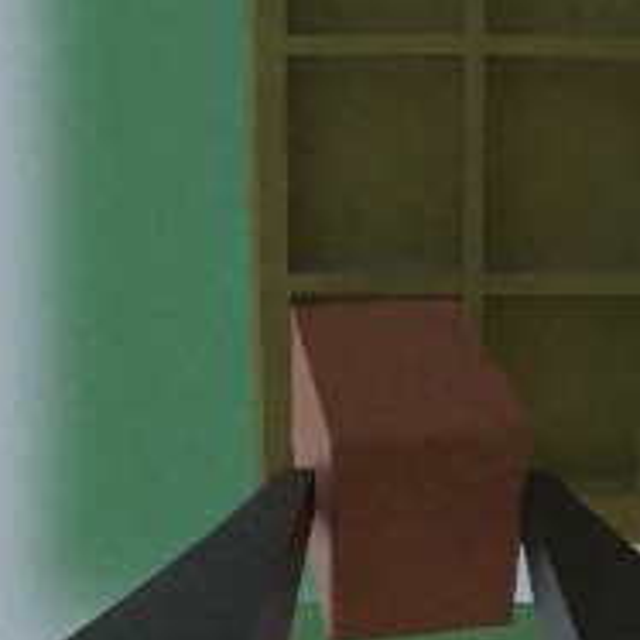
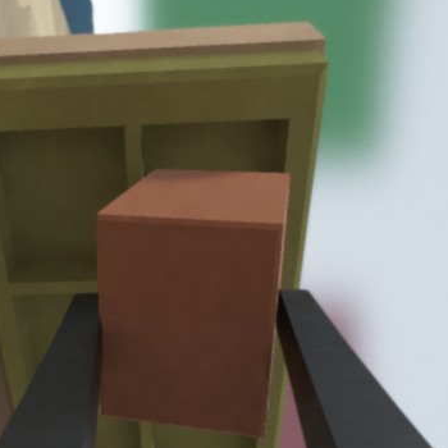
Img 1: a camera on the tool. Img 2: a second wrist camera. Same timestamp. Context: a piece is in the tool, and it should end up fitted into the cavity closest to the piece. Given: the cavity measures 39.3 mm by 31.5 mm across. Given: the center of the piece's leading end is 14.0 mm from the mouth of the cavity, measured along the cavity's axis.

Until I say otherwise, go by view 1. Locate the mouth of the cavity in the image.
(376, 398)

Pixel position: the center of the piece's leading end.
(371, 394)

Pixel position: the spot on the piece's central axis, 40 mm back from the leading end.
(422, 526)

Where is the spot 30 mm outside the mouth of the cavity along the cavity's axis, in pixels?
(368, 447)

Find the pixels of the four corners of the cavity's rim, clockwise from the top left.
(288, 293), (462, 293), (460, 499), (293, 498)

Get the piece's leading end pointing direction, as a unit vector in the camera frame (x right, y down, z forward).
[-0.22, -0.38, 0.90]

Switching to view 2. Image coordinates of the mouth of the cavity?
(212, 205)

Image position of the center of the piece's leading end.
(217, 252)

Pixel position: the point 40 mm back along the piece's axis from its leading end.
(186, 322)

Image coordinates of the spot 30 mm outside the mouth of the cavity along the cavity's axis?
(225, 274)

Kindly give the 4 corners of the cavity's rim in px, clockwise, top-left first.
(140, 124), (289, 118), (273, 275), (146, 279)

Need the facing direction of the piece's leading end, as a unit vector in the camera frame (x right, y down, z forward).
[0.27, -0.36, 0.89]

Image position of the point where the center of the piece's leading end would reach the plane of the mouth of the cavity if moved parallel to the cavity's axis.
(212, 222)

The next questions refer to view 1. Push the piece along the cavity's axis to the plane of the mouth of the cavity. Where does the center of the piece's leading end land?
(375, 375)

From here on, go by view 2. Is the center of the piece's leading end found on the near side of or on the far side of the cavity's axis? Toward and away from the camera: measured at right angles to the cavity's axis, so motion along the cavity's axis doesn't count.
far side

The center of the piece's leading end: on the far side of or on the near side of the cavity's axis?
far side

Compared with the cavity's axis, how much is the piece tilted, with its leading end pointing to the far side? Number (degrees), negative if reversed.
16

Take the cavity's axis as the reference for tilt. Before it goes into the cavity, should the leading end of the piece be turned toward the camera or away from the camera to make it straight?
toward

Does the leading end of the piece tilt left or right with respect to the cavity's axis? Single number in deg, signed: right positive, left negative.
10
